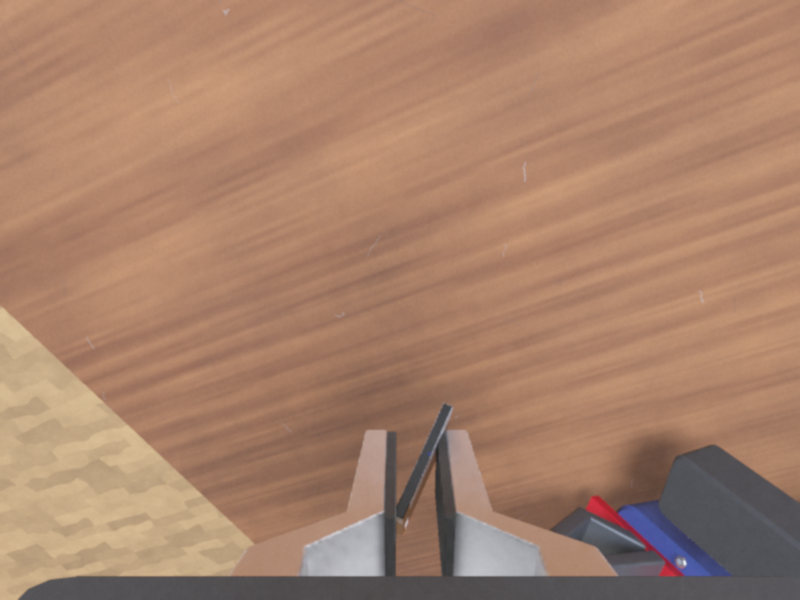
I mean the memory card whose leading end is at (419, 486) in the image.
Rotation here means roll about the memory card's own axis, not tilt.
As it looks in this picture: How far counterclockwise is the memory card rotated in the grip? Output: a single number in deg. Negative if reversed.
-25
